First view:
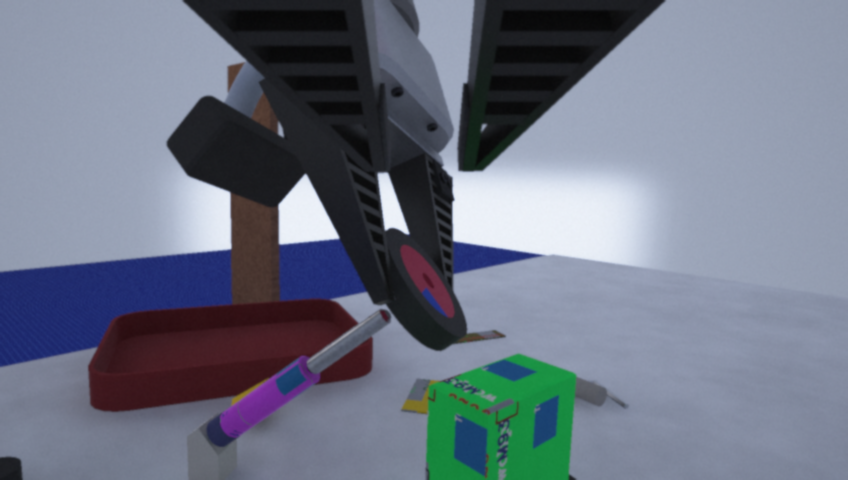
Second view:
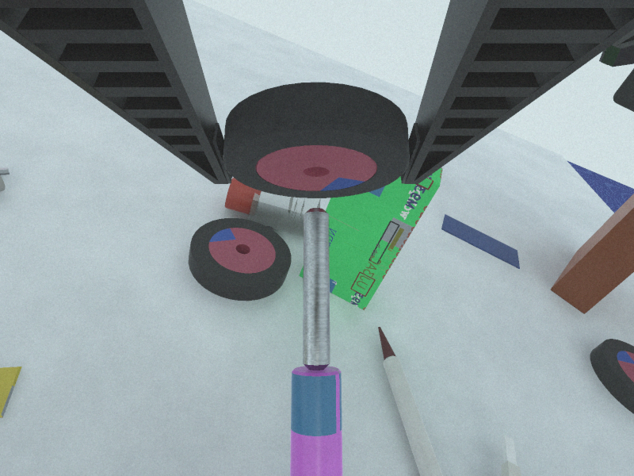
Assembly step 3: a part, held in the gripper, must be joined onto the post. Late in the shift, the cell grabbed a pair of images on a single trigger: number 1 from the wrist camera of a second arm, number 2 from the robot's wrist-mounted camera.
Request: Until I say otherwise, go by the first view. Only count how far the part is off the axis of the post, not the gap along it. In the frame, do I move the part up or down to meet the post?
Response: down
